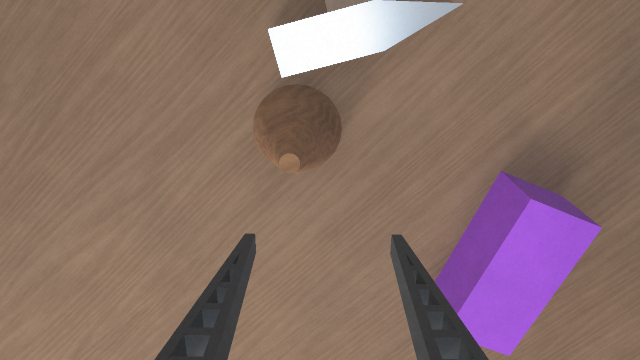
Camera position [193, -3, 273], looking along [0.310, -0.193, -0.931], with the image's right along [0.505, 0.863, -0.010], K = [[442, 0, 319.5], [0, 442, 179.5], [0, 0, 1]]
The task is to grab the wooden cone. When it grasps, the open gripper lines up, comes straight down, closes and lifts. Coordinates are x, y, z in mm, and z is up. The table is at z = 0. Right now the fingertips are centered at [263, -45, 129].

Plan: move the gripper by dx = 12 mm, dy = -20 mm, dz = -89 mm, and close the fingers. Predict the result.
The fingers miss it, and close on air.

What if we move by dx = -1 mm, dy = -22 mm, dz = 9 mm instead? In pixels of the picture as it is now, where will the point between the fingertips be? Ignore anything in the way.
[268, 279]
